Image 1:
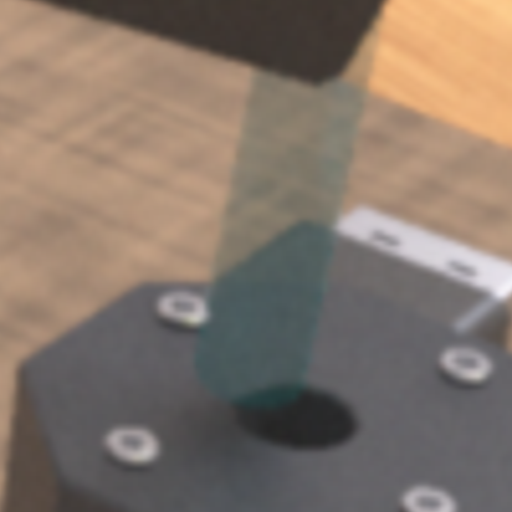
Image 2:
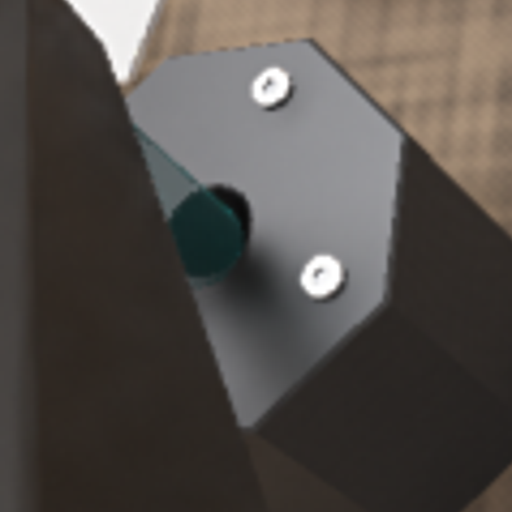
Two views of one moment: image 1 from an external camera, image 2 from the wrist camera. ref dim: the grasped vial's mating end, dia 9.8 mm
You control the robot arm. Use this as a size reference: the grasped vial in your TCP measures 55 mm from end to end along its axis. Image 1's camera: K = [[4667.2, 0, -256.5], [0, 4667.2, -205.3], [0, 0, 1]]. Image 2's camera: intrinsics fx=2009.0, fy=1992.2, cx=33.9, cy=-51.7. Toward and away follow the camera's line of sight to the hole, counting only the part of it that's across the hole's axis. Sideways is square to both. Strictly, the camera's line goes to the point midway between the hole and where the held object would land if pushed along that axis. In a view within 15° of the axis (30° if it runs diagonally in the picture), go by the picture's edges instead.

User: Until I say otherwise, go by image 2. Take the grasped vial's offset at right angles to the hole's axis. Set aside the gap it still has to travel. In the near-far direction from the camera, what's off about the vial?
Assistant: It's too near the camera.
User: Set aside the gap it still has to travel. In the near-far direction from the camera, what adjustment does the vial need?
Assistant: Move it farther from the camera.
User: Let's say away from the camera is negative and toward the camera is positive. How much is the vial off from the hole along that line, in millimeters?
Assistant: +4.3 mm
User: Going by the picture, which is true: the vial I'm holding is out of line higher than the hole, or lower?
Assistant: lower
